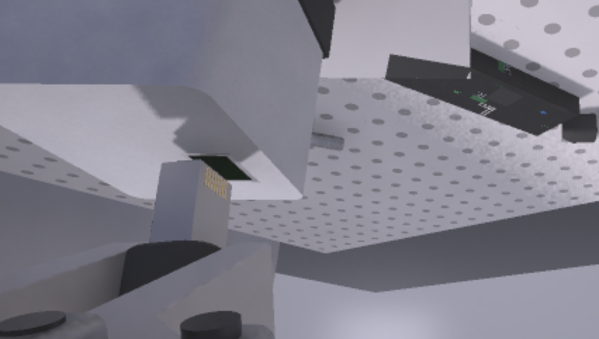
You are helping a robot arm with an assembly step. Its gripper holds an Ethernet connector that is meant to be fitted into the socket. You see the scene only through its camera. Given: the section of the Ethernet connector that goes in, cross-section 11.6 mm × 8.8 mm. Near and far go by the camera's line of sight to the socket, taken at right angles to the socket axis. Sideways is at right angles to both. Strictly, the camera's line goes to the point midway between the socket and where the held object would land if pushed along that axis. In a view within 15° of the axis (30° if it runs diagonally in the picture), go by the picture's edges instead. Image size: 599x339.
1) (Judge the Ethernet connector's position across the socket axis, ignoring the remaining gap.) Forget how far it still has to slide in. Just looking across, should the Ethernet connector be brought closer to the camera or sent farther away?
farther away
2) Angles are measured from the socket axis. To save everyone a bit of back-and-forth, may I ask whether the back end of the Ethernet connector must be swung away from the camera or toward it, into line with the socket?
Away
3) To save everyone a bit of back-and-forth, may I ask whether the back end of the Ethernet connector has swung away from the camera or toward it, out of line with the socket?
Toward
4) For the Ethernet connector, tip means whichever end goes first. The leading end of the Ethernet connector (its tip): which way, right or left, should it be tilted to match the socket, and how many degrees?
Right, 4.5°
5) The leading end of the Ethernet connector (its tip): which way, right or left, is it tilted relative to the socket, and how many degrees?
Left, 4.5°
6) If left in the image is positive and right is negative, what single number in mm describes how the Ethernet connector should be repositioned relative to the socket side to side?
-3.5 mm
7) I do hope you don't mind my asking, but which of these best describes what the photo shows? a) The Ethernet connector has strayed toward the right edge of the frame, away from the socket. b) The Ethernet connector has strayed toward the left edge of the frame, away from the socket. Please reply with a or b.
b
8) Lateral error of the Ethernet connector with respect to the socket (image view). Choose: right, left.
Left
